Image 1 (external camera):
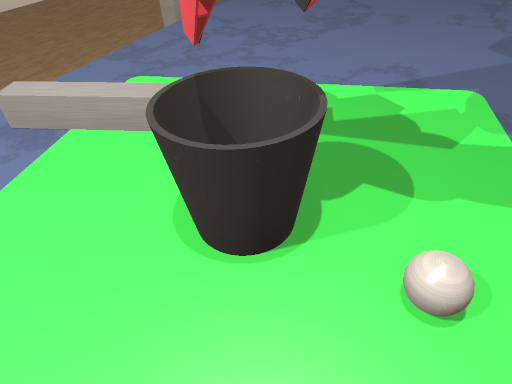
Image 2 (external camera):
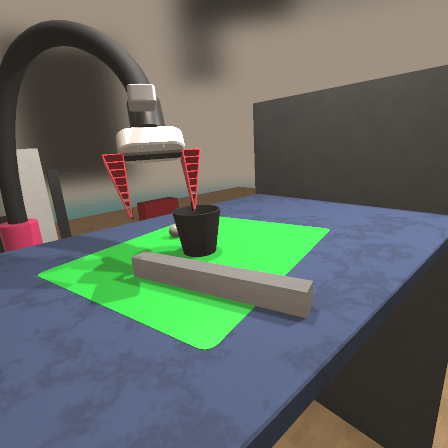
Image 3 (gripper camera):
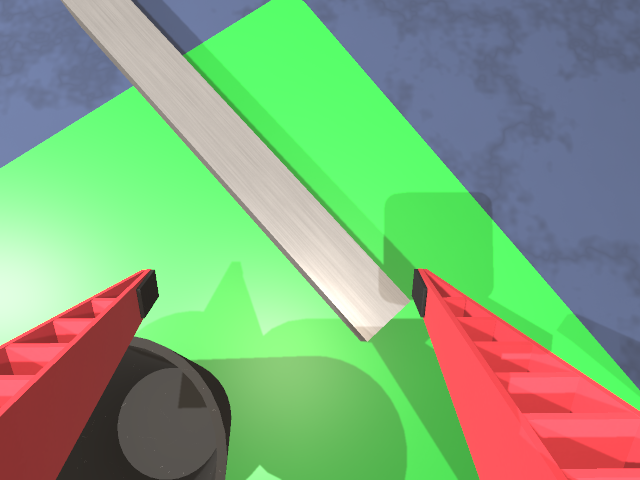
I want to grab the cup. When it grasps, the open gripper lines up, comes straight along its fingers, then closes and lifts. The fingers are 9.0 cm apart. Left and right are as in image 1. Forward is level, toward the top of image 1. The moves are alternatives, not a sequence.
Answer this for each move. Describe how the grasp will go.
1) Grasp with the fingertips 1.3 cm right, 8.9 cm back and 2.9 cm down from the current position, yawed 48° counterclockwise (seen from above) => It's held firmly, and lifts cleanly.
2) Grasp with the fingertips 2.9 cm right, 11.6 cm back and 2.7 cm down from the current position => A finger catches its edge, and pushes it aside.
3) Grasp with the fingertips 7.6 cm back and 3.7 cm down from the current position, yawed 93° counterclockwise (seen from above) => It's held firmly, and lifts cleanly.
